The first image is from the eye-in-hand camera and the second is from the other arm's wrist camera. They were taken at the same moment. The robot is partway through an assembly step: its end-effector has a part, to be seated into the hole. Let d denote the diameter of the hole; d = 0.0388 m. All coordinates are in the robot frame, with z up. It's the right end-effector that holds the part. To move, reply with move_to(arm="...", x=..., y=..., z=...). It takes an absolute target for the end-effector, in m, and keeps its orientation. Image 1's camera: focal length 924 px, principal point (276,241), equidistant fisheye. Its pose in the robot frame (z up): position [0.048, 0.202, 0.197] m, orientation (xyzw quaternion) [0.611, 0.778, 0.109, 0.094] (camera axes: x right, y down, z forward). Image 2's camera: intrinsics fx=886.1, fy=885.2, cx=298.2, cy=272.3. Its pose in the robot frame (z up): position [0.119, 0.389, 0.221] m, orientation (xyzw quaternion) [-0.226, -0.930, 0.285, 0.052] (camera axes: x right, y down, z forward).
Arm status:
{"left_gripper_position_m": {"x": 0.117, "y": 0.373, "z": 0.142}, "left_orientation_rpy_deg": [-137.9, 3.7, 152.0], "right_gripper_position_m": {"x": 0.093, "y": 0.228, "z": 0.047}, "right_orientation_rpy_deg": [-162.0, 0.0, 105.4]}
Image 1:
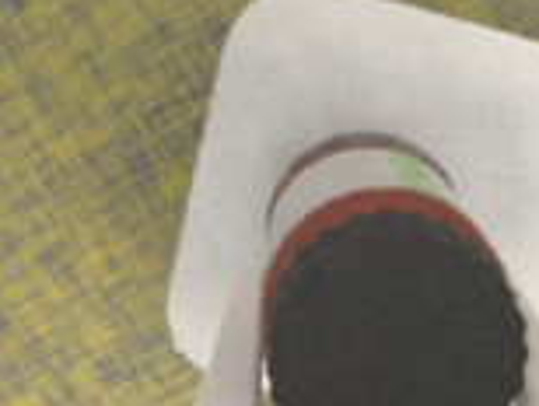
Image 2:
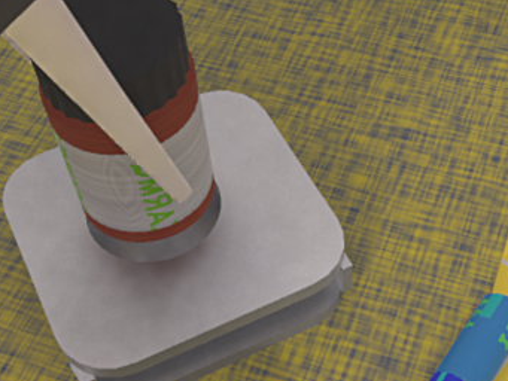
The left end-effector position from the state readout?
{"x": 0.117, "y": 0.373, "z": 0.142}
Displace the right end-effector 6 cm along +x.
move_to(arm="right", x=0.153, y=0.228, z=0.047)
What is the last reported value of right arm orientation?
[-162.0, 0.0, 105.4]
